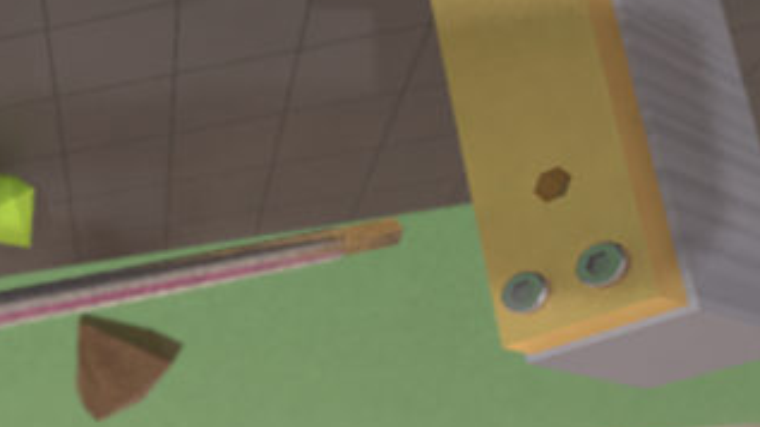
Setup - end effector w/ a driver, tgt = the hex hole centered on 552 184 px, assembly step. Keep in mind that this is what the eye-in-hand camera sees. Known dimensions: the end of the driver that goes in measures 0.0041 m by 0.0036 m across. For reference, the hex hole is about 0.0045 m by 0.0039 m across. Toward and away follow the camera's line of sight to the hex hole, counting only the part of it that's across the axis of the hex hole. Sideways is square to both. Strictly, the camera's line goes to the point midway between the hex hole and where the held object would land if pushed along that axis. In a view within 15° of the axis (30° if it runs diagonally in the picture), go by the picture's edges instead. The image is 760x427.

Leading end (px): [391, 232]
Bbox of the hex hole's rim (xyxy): [534, 166, 571, 202]
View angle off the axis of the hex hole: 32 deg
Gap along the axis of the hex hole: 5.9 mm
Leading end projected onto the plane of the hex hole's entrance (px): [419, 240]
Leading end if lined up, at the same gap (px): [524, 174]

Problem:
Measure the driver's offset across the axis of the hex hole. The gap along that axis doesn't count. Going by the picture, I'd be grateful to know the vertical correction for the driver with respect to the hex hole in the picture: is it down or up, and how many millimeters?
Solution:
Up, 11.1 mm

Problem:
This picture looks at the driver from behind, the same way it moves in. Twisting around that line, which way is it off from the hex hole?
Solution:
Clockwise.

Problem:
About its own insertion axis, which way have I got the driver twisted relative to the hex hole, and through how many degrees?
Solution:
Clockwise, through 13 degrees.

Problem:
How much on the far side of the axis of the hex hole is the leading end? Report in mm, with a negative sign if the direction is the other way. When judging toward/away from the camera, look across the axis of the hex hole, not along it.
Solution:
13.1

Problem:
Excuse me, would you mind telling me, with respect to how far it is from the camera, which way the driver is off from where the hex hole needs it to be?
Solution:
Too far from the camera

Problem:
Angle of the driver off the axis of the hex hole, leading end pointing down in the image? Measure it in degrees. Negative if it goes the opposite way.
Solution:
-19

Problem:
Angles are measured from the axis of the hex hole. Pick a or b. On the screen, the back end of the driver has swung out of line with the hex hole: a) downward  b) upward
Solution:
a
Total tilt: 19 deg
